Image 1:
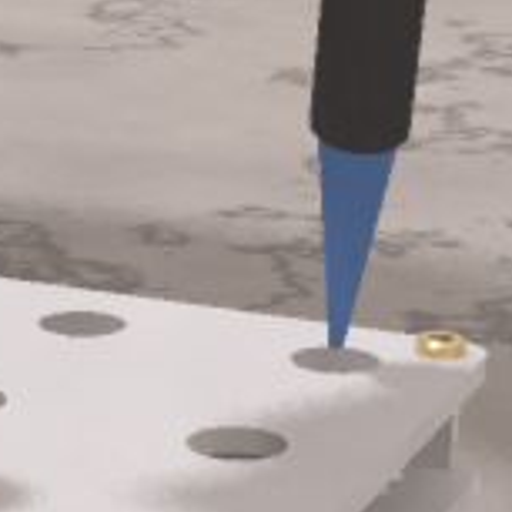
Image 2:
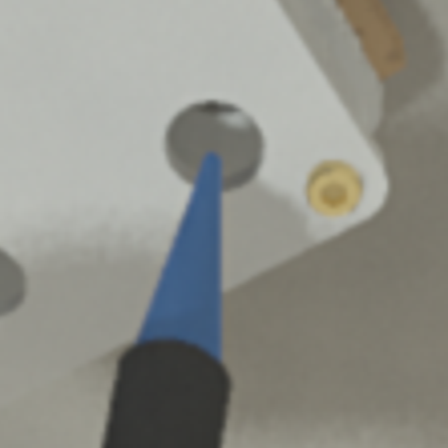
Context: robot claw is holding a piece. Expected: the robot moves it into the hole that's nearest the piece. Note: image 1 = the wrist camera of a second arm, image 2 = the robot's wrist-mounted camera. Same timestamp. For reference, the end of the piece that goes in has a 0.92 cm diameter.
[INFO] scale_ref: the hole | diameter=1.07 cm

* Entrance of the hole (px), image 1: (335, 360)
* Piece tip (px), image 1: (336, 345)
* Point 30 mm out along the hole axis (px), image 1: (347, 108)
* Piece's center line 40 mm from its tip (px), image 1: (370, 30)
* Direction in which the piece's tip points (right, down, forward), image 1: [-0.10, 0.86, 0.50]
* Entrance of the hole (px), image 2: (214, 147)
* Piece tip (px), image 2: (212, 159)
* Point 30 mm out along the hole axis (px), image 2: (205, 330)
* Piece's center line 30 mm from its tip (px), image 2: (171, 391)
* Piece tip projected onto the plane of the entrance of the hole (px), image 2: (213, 148)
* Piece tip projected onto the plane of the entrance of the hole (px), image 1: (335, 360)
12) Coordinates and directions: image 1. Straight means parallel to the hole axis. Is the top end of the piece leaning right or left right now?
Right
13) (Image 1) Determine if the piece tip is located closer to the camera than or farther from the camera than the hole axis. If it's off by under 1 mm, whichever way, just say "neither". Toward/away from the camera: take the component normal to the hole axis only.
neither
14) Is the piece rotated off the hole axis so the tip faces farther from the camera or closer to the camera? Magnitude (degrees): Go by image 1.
Farther, 14 degrees
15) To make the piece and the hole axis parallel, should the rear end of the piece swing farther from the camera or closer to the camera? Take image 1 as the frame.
Farther
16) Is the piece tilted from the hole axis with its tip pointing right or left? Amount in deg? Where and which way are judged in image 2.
Right, 5 degrees
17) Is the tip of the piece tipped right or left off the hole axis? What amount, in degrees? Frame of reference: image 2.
Right, 5 degrees
